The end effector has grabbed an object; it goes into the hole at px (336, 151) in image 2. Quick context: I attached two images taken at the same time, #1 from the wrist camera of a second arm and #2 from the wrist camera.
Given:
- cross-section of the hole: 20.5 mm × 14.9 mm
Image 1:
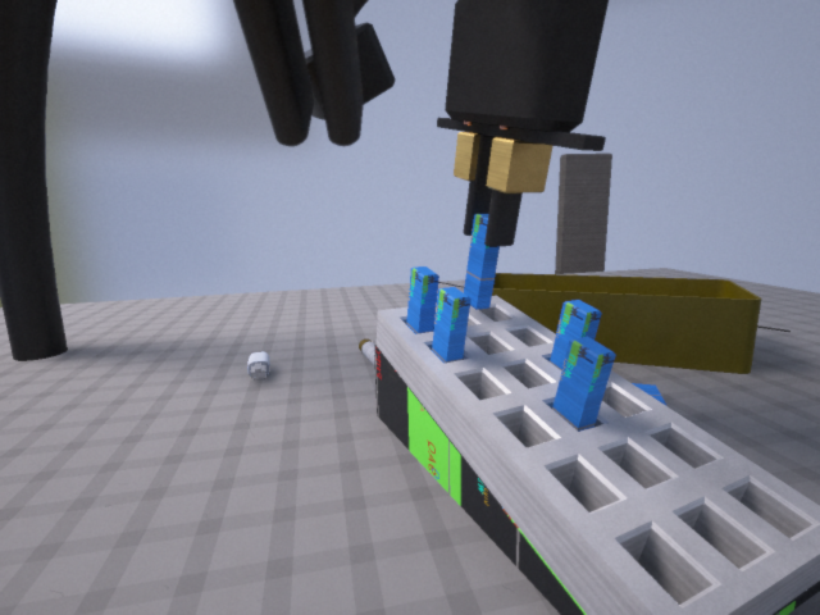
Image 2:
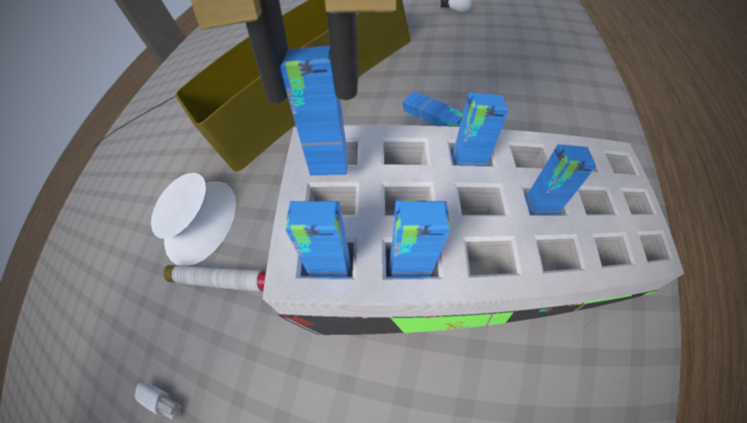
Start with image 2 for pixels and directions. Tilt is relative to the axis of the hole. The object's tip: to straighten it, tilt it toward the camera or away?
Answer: Away, by 2°.
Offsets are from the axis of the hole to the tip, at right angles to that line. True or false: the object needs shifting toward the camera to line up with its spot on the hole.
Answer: False
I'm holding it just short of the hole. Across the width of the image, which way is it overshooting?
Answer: To the left.
